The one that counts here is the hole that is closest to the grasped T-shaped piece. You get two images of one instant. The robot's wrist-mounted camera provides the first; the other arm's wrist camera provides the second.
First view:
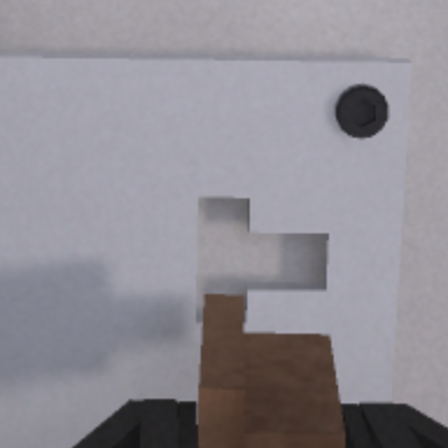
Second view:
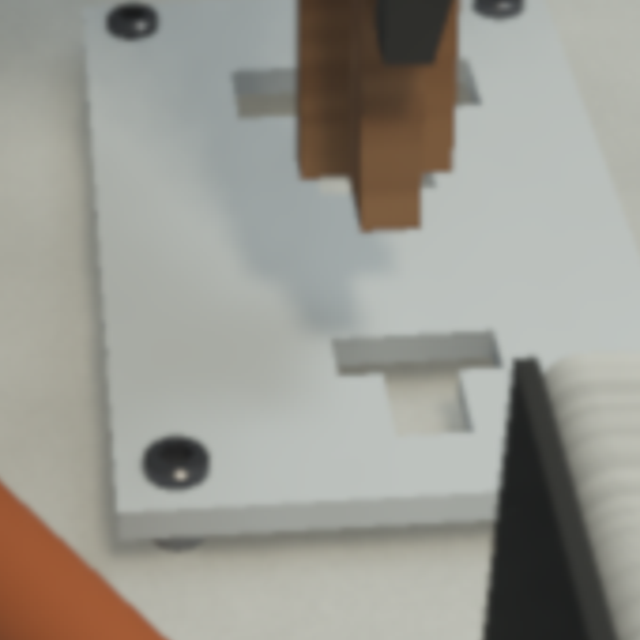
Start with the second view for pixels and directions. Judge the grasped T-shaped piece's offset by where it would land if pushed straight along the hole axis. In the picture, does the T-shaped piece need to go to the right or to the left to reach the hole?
It needs to go to the right.
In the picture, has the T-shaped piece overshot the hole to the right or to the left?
It has overshot to the left.
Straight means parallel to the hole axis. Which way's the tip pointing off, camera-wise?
Toward the camera.
